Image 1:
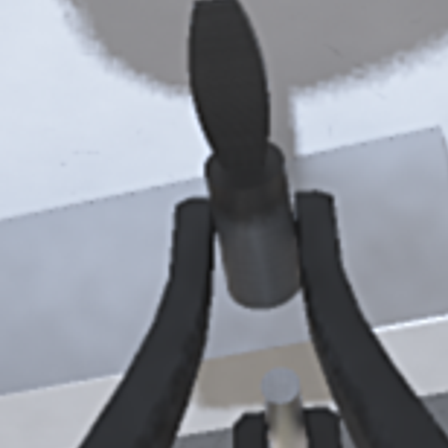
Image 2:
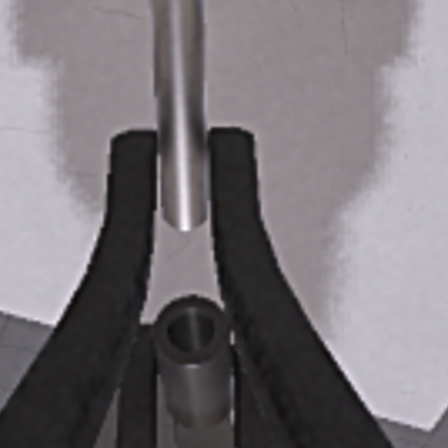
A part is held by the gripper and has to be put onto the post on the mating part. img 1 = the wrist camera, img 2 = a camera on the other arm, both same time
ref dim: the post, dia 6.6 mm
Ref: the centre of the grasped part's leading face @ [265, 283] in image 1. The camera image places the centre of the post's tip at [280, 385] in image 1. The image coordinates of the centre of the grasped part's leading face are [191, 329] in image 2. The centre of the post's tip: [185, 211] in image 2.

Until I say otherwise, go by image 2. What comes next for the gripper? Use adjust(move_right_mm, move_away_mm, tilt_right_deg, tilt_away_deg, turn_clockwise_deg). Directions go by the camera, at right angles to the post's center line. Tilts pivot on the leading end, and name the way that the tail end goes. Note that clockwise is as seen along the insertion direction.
adjust(0.0, -1.3, -2, -11, 0)
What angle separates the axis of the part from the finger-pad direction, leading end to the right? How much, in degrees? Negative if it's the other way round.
-5
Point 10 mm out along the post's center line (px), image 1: [275, 352]
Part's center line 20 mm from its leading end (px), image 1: [246, 178]
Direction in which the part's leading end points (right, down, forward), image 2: [-0.06, -0.68, -0.73]
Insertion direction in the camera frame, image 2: [-0.02, -0.81, -0.58]
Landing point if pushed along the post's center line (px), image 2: [185, 204]
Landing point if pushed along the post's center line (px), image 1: [280, 378]
